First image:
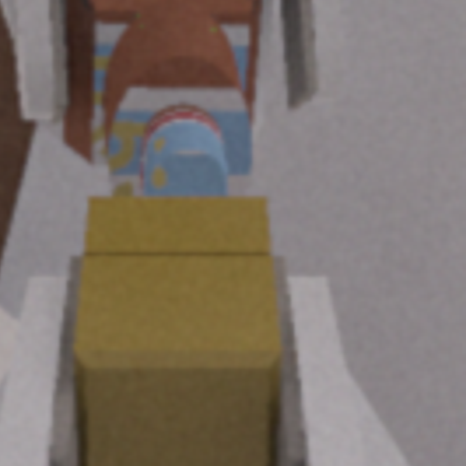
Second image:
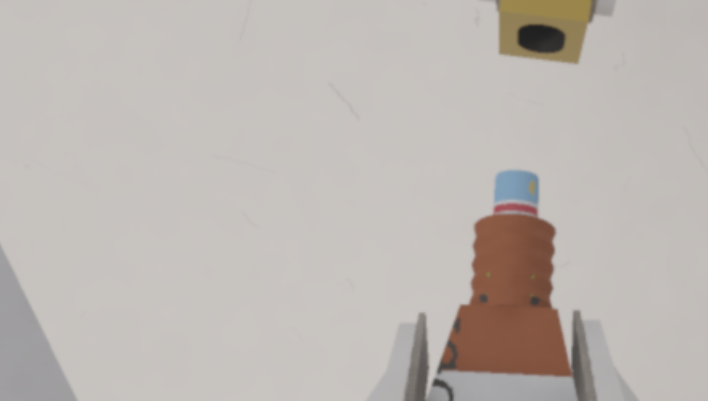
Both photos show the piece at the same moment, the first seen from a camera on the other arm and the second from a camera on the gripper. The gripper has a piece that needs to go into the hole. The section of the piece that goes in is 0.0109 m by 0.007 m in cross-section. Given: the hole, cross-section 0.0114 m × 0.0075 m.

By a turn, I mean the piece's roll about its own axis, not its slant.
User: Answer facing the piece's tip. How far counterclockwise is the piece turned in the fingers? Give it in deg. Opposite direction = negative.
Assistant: -2

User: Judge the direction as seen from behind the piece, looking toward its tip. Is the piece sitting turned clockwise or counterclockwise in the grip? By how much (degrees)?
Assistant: Counterclockwise, 2 deg
